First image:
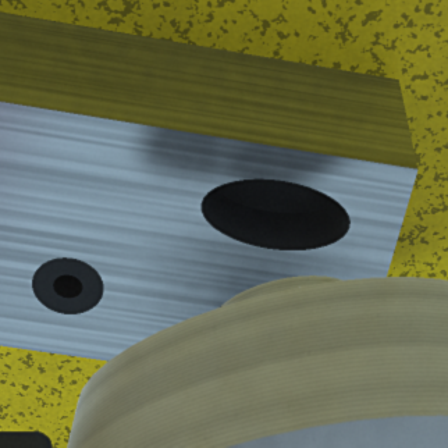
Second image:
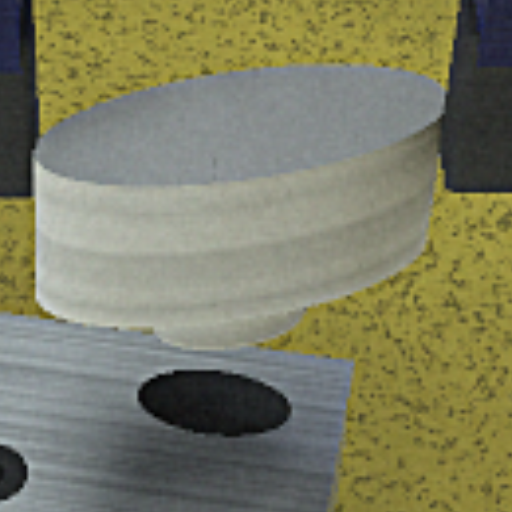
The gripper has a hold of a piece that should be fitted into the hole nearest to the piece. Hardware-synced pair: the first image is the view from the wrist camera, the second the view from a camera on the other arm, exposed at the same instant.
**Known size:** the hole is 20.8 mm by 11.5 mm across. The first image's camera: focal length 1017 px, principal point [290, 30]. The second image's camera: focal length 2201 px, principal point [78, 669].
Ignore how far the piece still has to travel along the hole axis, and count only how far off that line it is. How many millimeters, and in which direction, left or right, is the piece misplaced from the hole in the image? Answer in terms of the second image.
1.4 mm, right
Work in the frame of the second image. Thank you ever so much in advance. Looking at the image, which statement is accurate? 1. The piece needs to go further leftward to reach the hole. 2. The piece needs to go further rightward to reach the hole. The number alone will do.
1
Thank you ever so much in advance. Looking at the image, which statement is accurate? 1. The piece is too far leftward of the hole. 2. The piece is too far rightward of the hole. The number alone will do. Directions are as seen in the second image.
2
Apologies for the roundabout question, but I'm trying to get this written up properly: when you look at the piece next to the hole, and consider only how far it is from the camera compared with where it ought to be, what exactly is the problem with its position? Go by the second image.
It's too close to the camera
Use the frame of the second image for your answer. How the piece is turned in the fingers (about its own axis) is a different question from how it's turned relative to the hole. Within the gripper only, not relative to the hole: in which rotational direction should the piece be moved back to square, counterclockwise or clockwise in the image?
Clockwise
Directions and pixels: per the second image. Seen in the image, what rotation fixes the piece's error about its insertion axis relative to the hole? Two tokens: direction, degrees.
clockwise 26.4
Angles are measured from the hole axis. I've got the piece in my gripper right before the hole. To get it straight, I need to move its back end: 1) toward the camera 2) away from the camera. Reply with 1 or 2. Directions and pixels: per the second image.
1
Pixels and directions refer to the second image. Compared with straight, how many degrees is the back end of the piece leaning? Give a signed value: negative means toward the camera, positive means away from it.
+4.1°
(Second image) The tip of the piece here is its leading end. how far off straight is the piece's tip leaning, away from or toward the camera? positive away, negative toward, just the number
-4.1°
